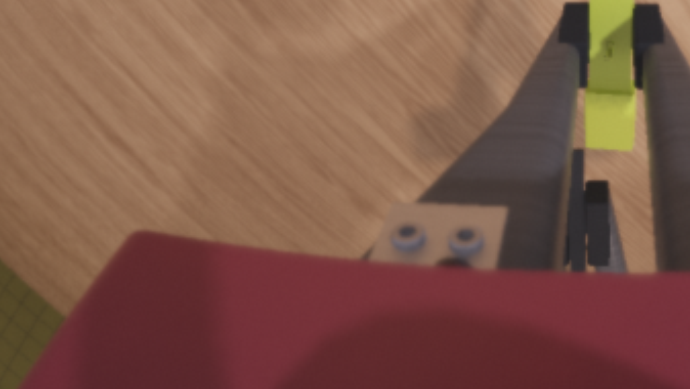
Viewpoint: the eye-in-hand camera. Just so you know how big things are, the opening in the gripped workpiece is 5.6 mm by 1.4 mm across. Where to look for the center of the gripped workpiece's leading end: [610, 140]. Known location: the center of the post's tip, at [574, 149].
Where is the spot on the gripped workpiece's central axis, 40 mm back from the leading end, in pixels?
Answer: [611, 10]
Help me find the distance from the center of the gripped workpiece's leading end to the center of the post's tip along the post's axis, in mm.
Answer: 2.4 mm
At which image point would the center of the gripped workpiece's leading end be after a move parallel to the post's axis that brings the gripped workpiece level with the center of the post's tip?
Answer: [610, 147]
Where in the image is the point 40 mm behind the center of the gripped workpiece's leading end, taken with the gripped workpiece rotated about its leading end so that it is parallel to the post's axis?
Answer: [611, 10]
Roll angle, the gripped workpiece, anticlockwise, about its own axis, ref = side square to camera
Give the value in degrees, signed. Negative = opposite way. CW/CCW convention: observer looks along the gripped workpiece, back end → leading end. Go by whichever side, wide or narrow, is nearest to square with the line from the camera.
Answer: -6
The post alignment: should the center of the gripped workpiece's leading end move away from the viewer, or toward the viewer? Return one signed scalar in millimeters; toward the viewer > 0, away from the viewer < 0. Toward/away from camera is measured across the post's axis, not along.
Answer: +0.9
